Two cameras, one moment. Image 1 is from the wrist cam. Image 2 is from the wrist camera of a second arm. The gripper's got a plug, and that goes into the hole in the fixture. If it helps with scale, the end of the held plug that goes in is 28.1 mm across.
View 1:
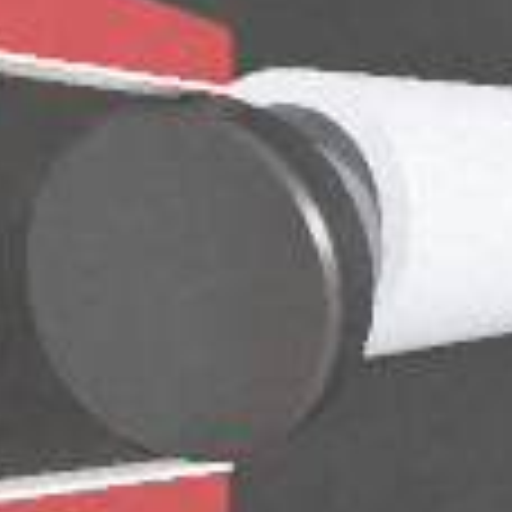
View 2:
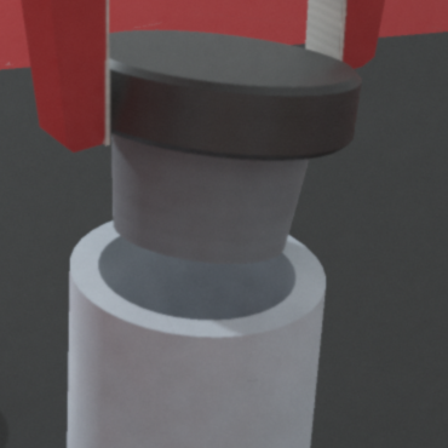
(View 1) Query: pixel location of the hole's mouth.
[281, 220]
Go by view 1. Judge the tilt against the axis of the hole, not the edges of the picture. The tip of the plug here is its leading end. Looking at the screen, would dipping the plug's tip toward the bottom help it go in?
Yes
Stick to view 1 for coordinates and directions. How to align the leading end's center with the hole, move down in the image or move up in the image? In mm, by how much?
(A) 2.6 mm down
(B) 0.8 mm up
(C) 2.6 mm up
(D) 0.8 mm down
C
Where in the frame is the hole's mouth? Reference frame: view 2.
[195, 268]
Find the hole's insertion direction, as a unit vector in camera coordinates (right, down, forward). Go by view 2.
[0.03, 0.93, 0.38]
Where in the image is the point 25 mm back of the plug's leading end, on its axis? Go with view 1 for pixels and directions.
[178, 286]
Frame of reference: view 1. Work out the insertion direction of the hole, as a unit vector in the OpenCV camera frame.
[0.58, -0.08, 0.81]
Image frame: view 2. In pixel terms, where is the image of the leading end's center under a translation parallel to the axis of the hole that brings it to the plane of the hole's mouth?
[196, 254]
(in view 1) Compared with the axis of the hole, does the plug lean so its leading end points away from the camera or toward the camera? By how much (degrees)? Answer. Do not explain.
away, 6°
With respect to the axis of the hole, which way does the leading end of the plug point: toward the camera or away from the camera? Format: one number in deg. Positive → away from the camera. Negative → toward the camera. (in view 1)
6
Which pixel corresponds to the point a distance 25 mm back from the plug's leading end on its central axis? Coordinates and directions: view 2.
[218, 68]
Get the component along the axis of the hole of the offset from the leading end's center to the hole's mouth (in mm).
3.5 mm
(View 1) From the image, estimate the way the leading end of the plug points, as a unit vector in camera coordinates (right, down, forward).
[0.48, -0.24, 0.84]
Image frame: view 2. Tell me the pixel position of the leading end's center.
[197, 233]
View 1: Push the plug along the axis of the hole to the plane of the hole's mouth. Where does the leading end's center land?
[304, 240]
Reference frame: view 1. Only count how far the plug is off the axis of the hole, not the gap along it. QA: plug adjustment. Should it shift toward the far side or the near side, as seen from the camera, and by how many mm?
Far side, 3.2 mm
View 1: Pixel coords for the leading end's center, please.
[287, 241]
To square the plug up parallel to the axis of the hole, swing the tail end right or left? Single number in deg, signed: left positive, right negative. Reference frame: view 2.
4
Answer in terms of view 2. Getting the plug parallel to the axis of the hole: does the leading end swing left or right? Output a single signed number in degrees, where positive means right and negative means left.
4
